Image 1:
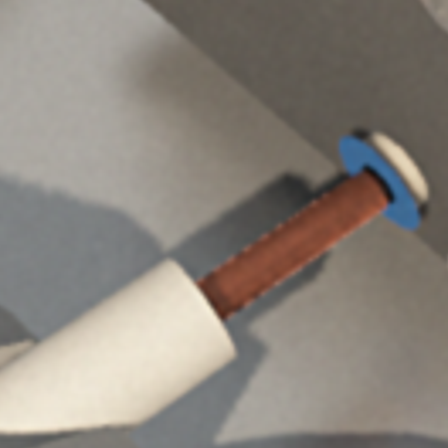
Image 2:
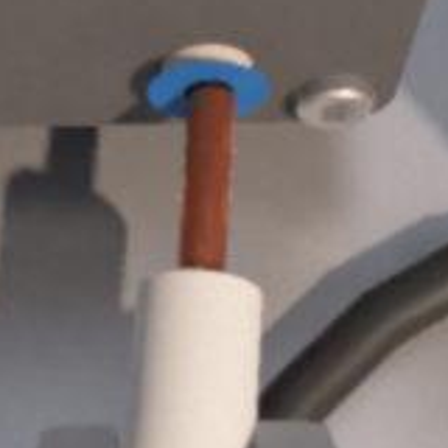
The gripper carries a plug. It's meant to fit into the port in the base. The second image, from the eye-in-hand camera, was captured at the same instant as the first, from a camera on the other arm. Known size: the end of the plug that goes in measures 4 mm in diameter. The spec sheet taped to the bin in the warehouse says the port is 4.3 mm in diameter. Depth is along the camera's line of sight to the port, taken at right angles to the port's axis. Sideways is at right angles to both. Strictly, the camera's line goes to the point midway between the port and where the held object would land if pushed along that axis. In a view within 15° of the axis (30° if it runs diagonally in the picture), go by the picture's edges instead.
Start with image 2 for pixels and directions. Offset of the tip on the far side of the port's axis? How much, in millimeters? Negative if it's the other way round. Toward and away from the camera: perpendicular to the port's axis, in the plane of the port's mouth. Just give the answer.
-0.3
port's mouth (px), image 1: (379, 183)
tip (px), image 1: (378, 185)
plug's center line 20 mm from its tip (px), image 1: (179, 322)
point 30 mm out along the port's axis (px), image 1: (89, 418)
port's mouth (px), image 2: (208, 91)
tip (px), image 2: (212, 92)
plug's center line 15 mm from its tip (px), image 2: (201, 258)
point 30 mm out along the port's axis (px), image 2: (221, 438)
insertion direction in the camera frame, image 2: [-0.02, -0.94, 0.35]
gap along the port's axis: 0.3 mm
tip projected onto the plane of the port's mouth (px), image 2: (212, 89)
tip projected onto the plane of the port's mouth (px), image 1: (381, 183)
